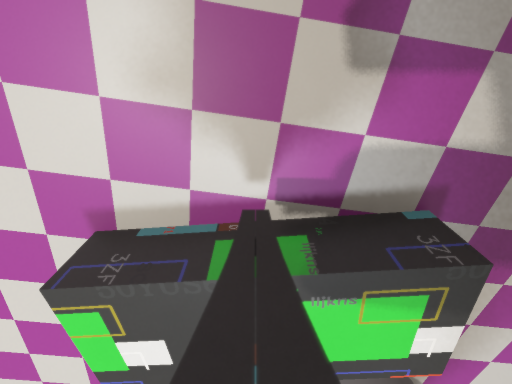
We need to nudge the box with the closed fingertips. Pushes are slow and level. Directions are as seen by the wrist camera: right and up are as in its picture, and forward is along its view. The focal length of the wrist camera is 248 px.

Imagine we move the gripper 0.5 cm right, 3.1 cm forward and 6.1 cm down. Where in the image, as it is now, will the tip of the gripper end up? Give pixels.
[264, 321]

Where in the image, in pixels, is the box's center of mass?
[263, 301]

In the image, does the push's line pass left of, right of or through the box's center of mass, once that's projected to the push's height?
Through it

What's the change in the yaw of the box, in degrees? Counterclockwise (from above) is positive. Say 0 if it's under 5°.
0

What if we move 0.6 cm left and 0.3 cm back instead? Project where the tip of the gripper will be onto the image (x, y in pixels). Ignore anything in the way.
[242, 223]

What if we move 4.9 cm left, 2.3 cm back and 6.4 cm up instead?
[118, 54]

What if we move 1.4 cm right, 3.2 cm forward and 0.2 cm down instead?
[279, 219]

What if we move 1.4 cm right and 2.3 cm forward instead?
[281, 217]
